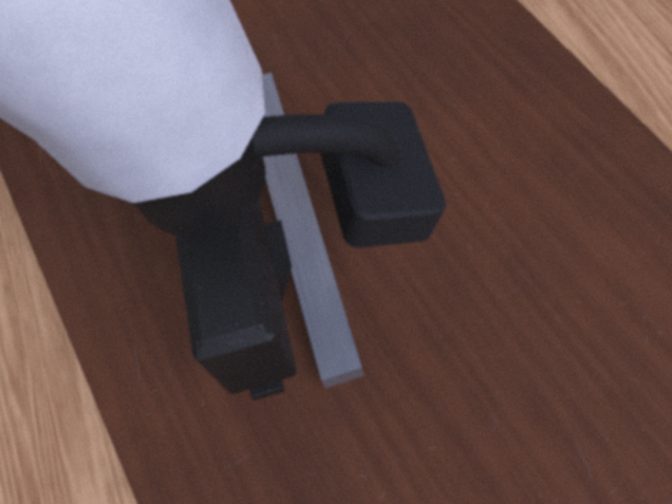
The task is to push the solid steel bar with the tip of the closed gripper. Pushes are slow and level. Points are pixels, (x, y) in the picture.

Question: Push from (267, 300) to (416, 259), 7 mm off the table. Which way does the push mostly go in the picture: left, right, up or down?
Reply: right

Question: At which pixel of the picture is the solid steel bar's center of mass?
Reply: (295, 213)

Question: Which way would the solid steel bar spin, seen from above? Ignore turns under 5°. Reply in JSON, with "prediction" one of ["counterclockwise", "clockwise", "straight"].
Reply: {"prediction": "counterclockwise"}
